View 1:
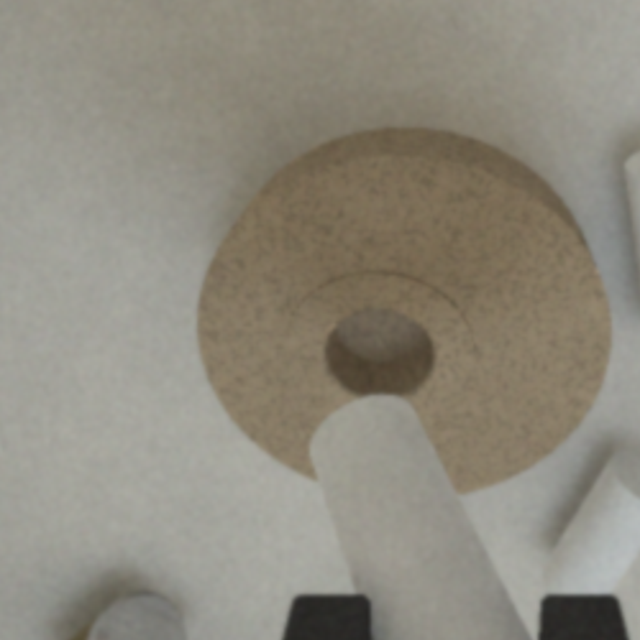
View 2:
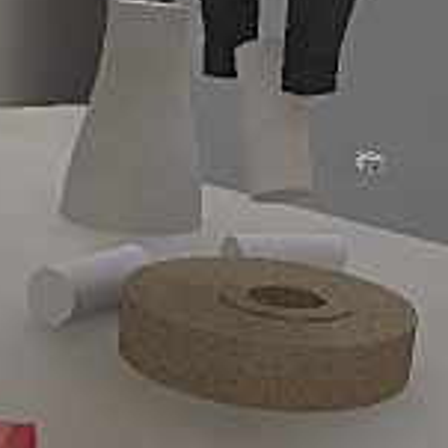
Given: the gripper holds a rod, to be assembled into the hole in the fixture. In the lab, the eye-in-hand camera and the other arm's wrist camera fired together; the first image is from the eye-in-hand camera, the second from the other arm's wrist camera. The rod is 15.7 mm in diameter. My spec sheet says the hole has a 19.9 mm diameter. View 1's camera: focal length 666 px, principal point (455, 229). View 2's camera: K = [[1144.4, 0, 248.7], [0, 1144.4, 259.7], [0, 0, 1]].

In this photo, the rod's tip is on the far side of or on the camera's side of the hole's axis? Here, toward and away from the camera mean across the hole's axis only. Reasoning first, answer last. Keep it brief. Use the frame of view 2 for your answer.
View 2: leading end at (282, 195), hole at (286, 296)
View 1: leading end at (363, 435), hole at (379, 356)
Let g be the gap along the axis, d the offset away from view 2's camera, and s the offset to the right in view 2
s ≈ -4.0 mm
In view 2 it looks 24.2 mm out along the axis: 0.96 g + 0.28 d = 24.2
In view 1 it looks -0.4 mm across the axis (right is positive): 0.76 d - 0.65 s = -0.4
Solving: g = 26.4 mm, d = -3.9 mm
Answer: camera's side

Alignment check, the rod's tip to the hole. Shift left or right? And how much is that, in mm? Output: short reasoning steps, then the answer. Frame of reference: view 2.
Leading end at (282, 195), hole at (286, 296)
Gap along the axis ≈ 26.4 mm
Pushed straight in, it lands at (270, 298)
Its miss has a component of 16.0 px left
Scale that way ≈ 3.97 px/mm
Offset = 16.0 / 3.97 = 4.0 mm
Answer: 4.0 mm right

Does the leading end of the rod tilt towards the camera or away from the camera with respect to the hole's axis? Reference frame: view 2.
towards

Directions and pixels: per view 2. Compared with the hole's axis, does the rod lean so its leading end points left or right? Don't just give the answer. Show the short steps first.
Leading end at (282, 195)
30 mm back along its center line: (269, 78)
If it were straight, that would be at (296, 73)
The difference has a component of 27.7 px left
At about 4.11 px/mm, that's 27.7 / 4.11 = 6.7 mm
Its tail end leans asin(6.7 / 30) = 13° that way, so its leading end points right
Answer: right
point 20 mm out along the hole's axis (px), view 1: (367, 434)
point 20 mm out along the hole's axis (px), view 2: (295, 219)
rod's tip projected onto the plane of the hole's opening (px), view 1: (381, 330)
